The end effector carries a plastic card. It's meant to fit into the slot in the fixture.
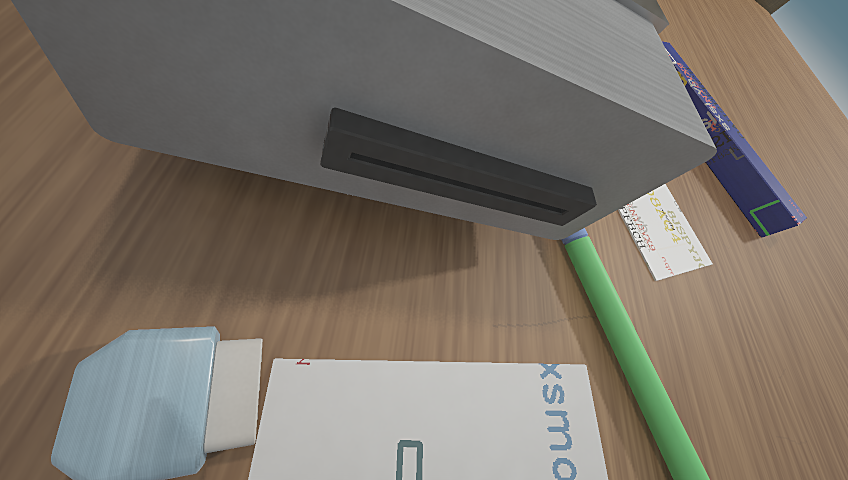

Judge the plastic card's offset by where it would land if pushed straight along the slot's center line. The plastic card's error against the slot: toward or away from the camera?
Toward
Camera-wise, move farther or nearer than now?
Farther
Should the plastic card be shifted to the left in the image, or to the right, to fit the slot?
It should be shifted to the right.
